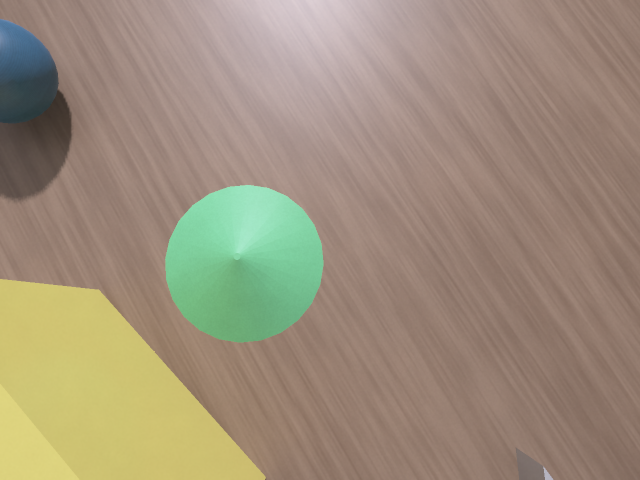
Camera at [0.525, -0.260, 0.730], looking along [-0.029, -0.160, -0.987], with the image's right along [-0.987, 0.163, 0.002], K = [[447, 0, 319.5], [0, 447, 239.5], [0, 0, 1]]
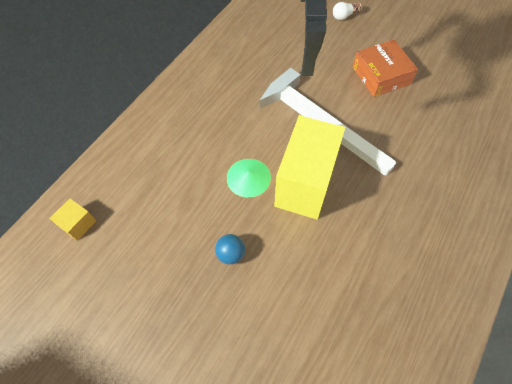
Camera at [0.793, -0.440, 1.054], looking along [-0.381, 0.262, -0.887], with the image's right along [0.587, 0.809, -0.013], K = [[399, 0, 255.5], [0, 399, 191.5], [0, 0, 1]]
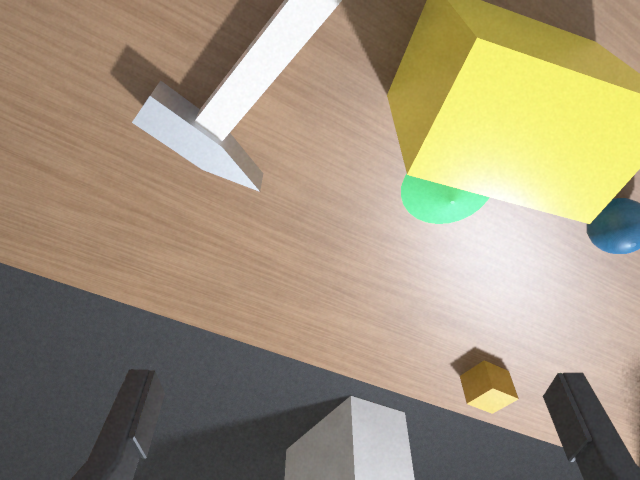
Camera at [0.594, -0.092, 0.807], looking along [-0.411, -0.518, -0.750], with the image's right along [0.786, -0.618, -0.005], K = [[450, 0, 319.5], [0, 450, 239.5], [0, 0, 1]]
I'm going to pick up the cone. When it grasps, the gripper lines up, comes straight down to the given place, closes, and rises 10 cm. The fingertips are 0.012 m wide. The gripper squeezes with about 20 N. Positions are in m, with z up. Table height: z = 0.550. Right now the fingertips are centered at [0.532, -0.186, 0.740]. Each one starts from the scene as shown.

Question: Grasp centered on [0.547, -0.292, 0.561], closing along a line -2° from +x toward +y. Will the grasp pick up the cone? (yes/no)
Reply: no

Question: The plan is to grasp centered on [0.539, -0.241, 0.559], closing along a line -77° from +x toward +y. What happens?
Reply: A finger hits the cone on the way in.

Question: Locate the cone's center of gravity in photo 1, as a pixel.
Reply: [242, 260]

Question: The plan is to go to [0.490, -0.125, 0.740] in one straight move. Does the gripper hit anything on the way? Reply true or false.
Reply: false

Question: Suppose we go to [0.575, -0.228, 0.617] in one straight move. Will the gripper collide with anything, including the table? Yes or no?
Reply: Yes
